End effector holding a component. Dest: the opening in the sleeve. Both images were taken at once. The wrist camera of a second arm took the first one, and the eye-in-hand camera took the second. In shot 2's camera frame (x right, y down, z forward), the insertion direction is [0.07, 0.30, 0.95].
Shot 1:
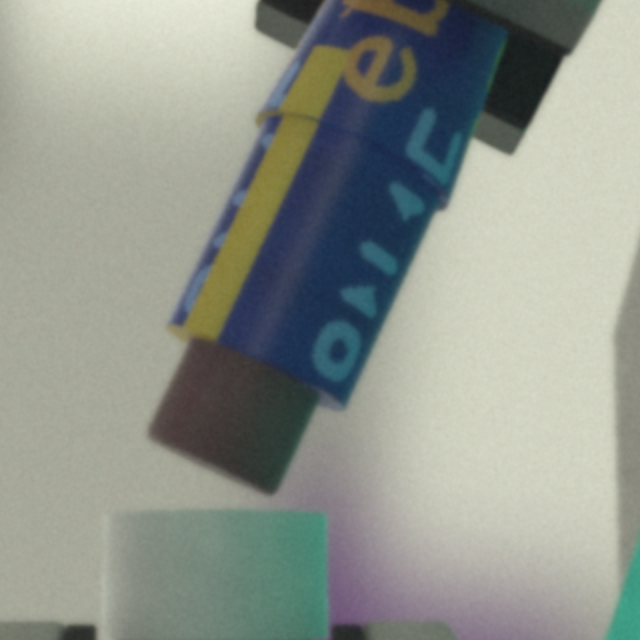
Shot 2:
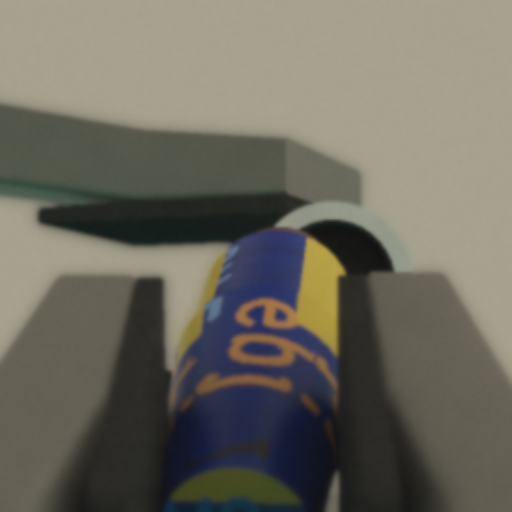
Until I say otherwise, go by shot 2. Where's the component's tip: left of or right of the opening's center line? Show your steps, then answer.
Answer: Tip at (282, 275), opening at (332, 282)
Gap along the axis ≈ 2.8 mm
Pushed straight in, it lands at (283, 278)
Its miss has a component of 48.9 px left
Scale that way ≈ 11.19 px/mm
Offset = 48.9 / 11.19 = 4.4 mm
=> left

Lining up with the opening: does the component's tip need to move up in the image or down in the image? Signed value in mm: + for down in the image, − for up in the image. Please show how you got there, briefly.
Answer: Tip at (282, 275), opening at (332, 282)
Gap along the axis ≈ 2.8 mm
Pushed straight in, it lands at (283, 278)
Its miss has a component of 4.3 px up in the image
Scale that way ≈ 11.41 px/mm
Offset = 4.3 / 11.41 = 0.4 mm
=> 0.4

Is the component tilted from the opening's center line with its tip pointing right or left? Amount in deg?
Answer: right, 1°

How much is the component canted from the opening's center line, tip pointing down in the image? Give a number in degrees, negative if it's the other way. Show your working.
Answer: Tip at (282, 275)
30 mm back along its center line: (256, 424)
If it were straight, that would be at (261, 229)
The difference has a component of 191.8 px down in the image
At about 15.07 px/mm, that's 191.8 / 15.07 = 12.7 mm
Its tail end leans asin(12.7 / 30) = 25° that way, so its tip points up in the image
=> -25
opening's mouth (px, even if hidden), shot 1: (214, 514)
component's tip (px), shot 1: (208, 467)
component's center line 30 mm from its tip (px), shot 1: (404, 48)
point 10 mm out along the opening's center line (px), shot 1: (215, 362)
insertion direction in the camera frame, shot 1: [0.00, 0.99, -0.17]
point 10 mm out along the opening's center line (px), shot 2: (330, 270)
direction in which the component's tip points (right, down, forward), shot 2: [0.08, -0.14, 0.99]
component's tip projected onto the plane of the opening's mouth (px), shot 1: (208, 511)

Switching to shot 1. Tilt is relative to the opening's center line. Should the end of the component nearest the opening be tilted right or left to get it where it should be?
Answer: right

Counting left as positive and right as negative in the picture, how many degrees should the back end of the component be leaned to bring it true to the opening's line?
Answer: 25°

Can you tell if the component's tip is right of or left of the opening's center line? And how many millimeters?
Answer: left, 0.4 mm
